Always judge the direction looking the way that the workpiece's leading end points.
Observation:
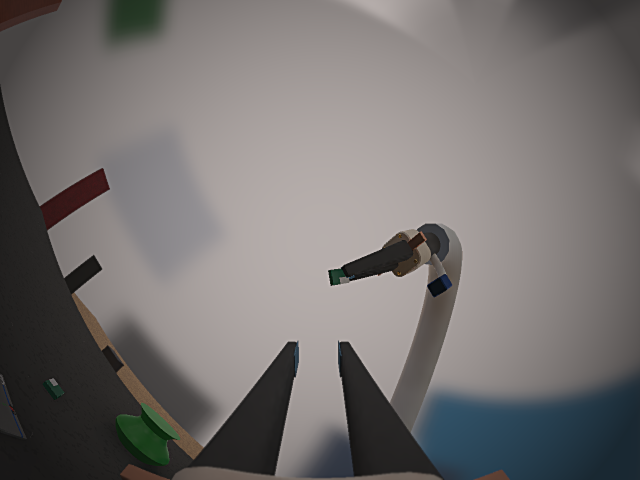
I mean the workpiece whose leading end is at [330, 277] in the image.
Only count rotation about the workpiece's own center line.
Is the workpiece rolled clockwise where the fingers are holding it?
No

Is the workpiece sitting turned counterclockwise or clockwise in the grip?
Counterclockwise

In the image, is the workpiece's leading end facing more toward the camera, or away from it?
Toward
